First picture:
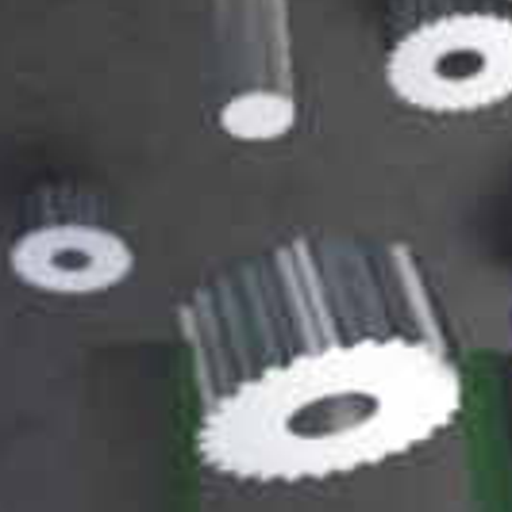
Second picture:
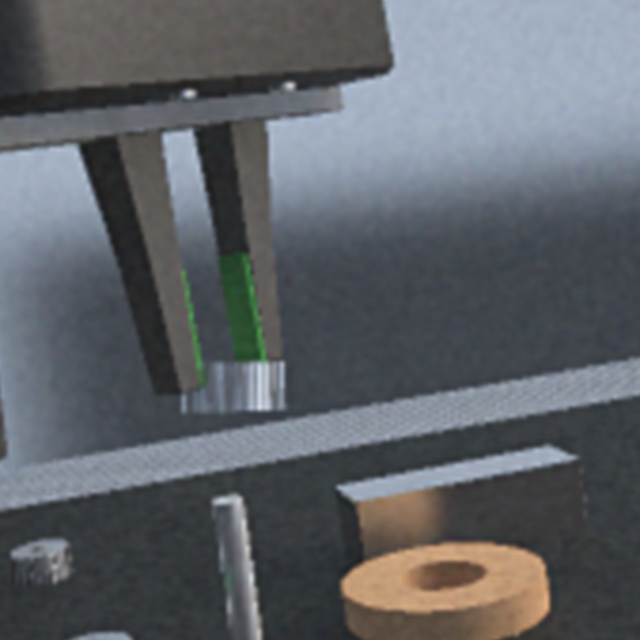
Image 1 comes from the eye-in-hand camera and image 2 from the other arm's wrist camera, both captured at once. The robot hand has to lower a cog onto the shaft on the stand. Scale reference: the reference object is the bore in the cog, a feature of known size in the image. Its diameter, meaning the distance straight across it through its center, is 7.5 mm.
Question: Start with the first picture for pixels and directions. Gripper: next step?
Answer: Tilt the cog's tail end 11° to the left, pivoting on its leading end. Shift the cog 2.1 mm to the left and 2.9 mm toward the viewer. Then push it straight on.
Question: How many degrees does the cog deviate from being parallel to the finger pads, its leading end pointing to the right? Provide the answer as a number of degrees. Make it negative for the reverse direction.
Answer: -11
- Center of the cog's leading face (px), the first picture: x=299, y=310
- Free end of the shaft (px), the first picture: x=257, y=116
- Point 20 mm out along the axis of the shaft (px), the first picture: x=272, y=317
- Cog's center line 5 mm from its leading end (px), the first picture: x=317, y=365
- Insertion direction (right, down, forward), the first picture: [0.03, -0.77, 0.63]
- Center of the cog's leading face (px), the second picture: x=233, y=409
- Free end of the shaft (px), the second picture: x=227, y=499
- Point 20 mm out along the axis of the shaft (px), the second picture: x=214, y=401
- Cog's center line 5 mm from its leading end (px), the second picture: x=232, y=384
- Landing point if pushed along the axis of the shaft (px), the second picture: x=245, y=496
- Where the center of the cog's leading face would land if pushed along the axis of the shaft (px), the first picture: x=284, y=135
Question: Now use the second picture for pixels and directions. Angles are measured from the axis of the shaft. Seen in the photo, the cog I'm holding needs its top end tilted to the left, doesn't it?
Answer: Yes
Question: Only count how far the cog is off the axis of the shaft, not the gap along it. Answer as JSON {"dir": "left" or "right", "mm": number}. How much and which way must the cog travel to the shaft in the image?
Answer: {"dir": "left", "mm": 3.6}
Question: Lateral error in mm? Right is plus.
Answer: 3.6 mm
